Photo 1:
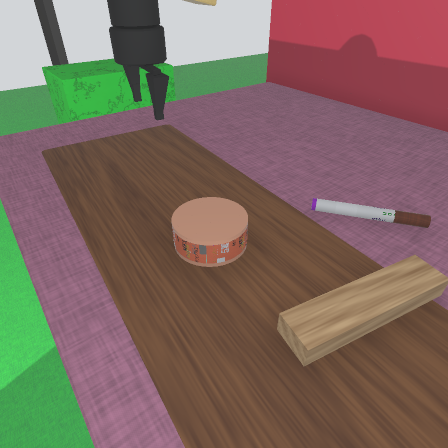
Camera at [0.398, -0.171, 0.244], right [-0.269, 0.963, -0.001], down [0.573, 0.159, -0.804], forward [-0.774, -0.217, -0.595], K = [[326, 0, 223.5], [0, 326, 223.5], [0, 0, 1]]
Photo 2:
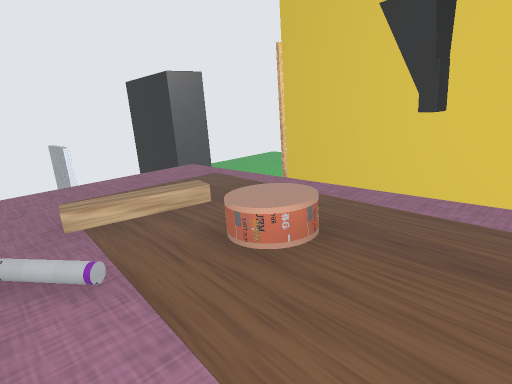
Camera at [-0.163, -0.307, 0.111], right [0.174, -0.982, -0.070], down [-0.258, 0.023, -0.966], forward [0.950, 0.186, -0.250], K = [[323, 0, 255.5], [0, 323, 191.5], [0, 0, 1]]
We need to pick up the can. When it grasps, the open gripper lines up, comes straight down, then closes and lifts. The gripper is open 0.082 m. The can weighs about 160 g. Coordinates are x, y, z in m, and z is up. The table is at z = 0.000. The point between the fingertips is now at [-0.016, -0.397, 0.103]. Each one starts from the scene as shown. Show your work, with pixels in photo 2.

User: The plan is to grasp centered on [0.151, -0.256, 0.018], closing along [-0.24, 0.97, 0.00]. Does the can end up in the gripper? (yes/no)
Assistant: Open fingertips: [225, 205] and [305, 198]
Their height above the table: 0.018 m
Way in: clear.
The fingers overlap it by 0.017 m from their tips.
They meet a corner or a slope.
That's too steep for friction to hold.
Answer: no

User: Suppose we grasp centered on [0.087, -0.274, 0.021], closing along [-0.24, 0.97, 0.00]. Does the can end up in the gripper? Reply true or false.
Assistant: Open fingertips: [227, 224] and [325, 215]
Their height above the table: 0.021 m
Way in: clear.
The fingers overlap it by 0.014 m from their tips.
They meet a corner or a slope.
That's too steep for friction to hold.
Answer: false
